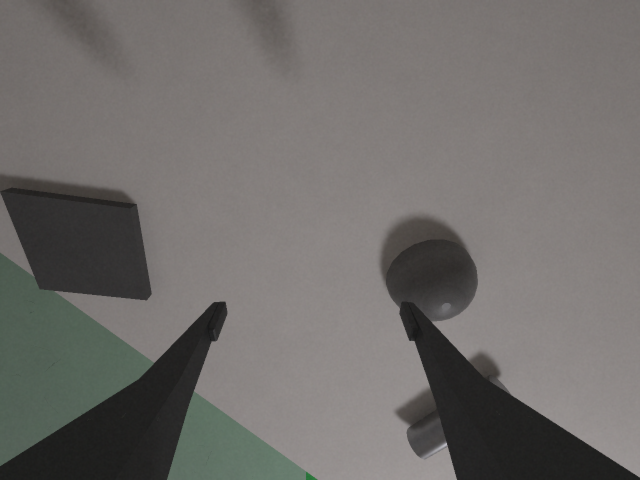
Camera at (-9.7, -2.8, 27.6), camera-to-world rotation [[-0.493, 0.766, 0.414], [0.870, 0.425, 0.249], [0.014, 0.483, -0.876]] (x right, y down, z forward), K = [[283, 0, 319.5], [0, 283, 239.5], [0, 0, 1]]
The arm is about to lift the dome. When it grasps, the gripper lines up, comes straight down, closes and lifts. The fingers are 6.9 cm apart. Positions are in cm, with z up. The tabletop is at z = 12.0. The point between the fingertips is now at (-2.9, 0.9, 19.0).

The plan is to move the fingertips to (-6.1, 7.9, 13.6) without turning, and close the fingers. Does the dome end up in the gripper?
No

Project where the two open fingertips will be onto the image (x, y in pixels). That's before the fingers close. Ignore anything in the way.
(387, 248) and (505, 249)

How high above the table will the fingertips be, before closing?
1.6 cm

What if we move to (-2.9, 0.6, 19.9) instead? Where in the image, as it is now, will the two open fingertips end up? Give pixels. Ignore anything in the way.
(213, 320) and (400, 320)

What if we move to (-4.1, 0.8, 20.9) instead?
(219, 322) and (434, 322)

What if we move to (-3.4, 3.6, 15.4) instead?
(297, 271) and (428, 271)

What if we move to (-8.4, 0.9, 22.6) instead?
(275, 247) and (608, 248)

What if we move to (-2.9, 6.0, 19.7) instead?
(337, 363) and (499, 362)

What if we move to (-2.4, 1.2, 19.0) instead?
(230, 317) and (399, 317)
